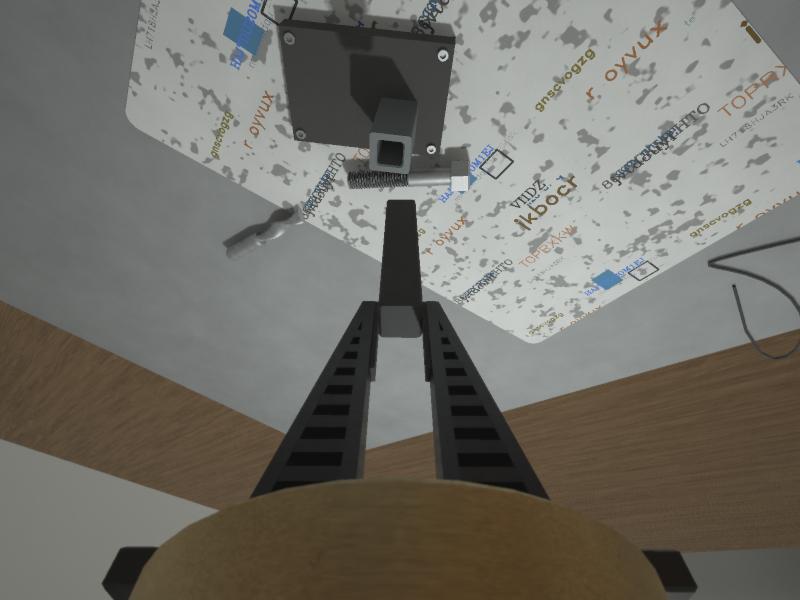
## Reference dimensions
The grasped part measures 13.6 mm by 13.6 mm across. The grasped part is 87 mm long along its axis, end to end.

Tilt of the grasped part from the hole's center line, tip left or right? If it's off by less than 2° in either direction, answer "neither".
Left
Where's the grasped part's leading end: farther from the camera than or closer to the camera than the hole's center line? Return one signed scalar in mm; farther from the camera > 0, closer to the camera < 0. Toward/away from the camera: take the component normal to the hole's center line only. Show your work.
Tip at (401, 212), hole at (389, 153)
Gap along the axis ≈ 41.8 mm
Pushed straight in, it lands at (409, 164)
Its miss has a component of 6.2 px farther from the camera
Scale that way ≈ 1.68 px/mm
Offset = 6.2 / 1.68 = 3.7 mm
Final answer: 3.7
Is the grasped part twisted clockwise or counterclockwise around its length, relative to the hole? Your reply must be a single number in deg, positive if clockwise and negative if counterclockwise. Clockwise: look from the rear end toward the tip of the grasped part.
-4
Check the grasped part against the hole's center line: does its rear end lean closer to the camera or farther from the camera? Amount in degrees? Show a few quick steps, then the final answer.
If it were straight, the grasped part would be seen about 38° from end-on
It's seen about 22° from end-on
Its rear end leans 38 - 22 = 16° closer to the camera, so its tip points farther from the camera
Final answer: Closer, 16°
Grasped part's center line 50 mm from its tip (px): (400, 263)
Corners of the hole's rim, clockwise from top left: (377, 140), (403, 143), (401, 167), (376, 164)
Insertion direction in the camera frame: [0.11, -0.75, 0.66]
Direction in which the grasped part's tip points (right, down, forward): [0.00, -0.56, 0.83]
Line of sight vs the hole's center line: 31°
